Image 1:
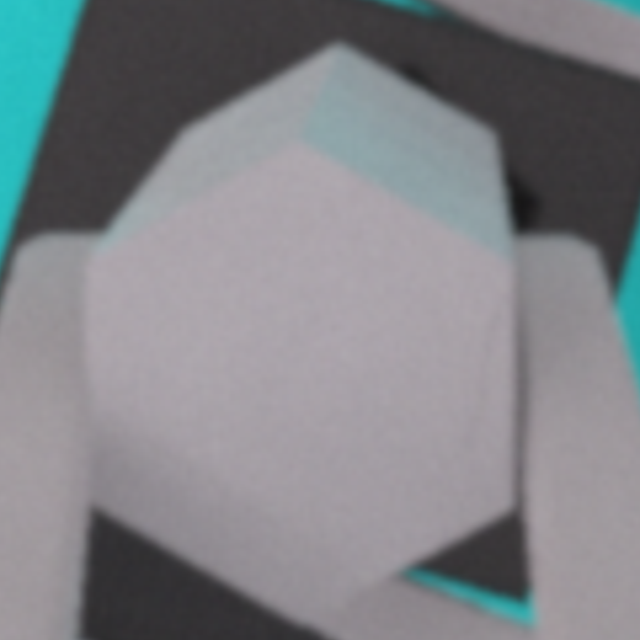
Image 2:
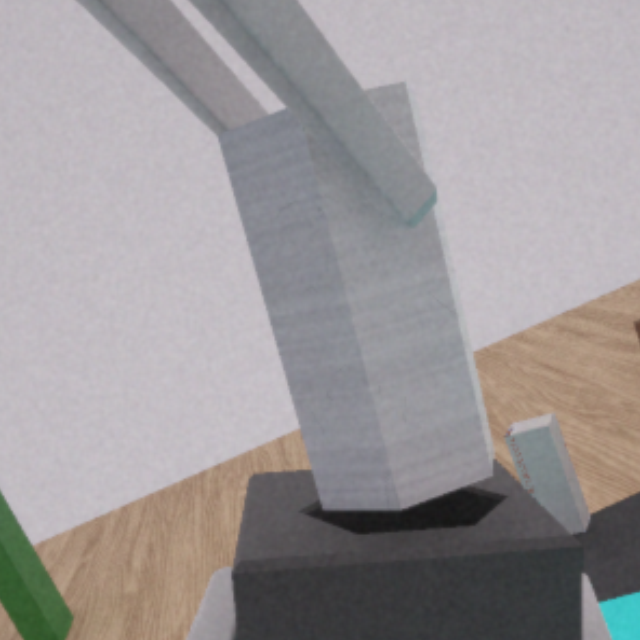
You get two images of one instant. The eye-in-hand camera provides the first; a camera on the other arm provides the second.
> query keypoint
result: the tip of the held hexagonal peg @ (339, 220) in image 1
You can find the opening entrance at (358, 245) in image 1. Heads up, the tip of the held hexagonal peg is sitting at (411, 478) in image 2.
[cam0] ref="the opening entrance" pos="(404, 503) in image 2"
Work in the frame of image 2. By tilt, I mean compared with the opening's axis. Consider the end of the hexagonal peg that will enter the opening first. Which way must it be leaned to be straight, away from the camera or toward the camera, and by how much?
Toward the camera, 2°
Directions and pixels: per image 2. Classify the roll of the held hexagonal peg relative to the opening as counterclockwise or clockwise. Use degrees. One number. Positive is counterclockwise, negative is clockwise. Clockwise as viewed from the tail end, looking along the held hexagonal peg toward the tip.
17
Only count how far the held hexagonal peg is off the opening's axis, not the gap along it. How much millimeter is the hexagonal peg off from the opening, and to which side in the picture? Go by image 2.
1.4 mm to the right
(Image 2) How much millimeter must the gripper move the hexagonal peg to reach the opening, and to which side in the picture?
1.4 mm to the left
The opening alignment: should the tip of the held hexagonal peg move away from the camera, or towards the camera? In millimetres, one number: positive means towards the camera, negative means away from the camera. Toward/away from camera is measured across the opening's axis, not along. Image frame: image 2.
2.6
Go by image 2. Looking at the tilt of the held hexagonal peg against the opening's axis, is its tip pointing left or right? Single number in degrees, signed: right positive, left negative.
11
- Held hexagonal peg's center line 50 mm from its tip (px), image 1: (307, 351)
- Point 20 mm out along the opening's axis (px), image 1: (361, 246)
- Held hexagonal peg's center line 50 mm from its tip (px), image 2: (335, 175)
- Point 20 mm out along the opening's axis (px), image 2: (398, 385)
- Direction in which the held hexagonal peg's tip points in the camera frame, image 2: [0.24, 0.93, 0.29]
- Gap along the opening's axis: 3.8 mm
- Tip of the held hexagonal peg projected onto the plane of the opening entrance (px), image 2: (412, 499)
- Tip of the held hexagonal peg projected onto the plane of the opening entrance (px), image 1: (338, 220)
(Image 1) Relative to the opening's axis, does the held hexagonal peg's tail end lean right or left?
Left
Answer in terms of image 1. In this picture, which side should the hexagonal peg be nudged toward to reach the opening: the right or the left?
It should be nudged toward the right.
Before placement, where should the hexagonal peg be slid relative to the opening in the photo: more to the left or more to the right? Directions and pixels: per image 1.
It should be slid more to the right.
